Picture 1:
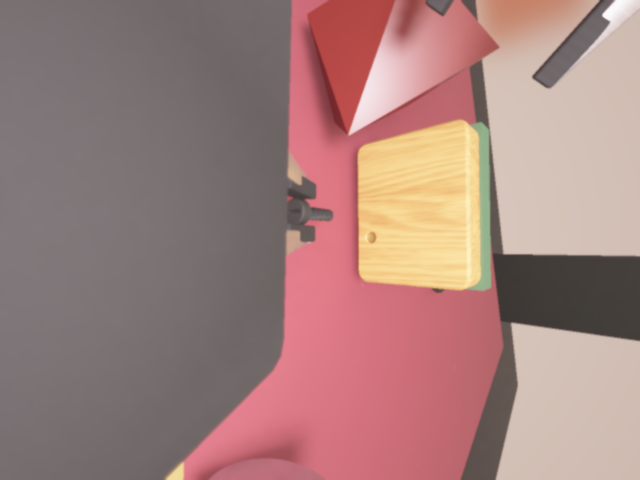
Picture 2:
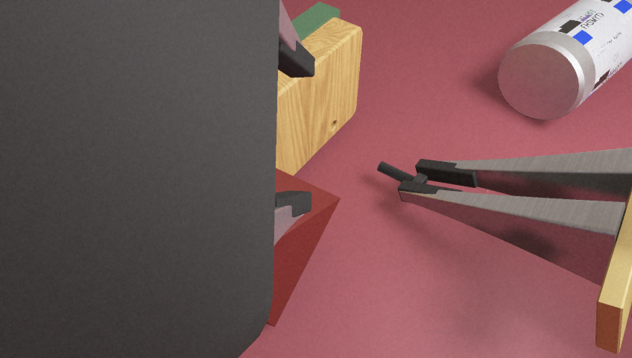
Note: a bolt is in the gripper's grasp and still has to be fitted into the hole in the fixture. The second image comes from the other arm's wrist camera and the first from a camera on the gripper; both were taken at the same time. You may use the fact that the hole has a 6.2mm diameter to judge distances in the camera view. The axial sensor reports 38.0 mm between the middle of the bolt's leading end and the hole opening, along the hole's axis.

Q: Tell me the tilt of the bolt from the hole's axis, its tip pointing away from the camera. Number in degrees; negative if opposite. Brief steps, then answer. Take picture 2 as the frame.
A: If it were straight, the bolt would be seen about 75° from end-on
It's seen about 72° from end-on
Its rear end leans 75 - 72 = 3° towards the camera, so its tip points away from the camera
=> +3
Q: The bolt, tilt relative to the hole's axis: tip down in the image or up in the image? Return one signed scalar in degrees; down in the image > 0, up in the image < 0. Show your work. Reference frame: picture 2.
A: Tip at (379,165)
10 mm back along its center line: (396,173)
If it were straight, that would be at (396,174)
The difference has a component of 0.9 px up in the image
At about 1.91 px/mm, that's 0.9 / 1.91 = 0.5 mm
Its rear end leans asin(0.5 / 10) = 3° that way, so its tip points down in the image
=> +3
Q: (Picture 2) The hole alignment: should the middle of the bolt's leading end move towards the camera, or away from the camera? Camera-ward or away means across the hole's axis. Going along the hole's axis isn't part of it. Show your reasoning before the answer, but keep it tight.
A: Picture 2: tip at (379,165), hole at (333,125)
Picture 1: tip at (329,215), hole at (370,237)
Let g be the gap along the axis, d the offset away from picture 2's camera, and s the offset downward in picture 2
s ≈ 7.6 mm
In picture 2 it looks 32.0 mm out along the axis: 0.92 g + 0.4 d - 0.01 s = 32.0
In picture 1 it looks -10.3 mm across the axis (down is positive): 0.64 d - 0.77 s = -10.3
Solving: g = 37.9 mm, d = -7.0 mm
=> Away
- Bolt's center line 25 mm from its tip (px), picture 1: (293,211)
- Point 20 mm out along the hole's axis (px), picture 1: (350,237)
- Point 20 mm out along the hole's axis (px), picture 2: (362,140)
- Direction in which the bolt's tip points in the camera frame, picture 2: [-0.80, -0.42, 0.44]
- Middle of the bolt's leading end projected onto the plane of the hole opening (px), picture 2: (323,135)
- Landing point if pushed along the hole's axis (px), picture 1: (371,219)
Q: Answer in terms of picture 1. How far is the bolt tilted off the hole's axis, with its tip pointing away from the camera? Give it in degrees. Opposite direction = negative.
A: +4
